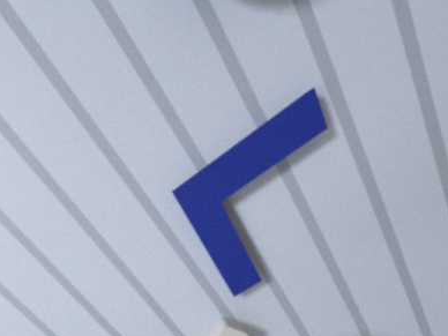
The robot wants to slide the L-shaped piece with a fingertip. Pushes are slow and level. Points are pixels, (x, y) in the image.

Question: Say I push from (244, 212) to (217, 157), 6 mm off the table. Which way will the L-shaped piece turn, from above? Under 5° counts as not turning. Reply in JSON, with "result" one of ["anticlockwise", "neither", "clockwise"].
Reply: {"result": "neither"}

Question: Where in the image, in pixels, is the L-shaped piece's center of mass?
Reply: (236, 200)

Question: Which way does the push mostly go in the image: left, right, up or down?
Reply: up
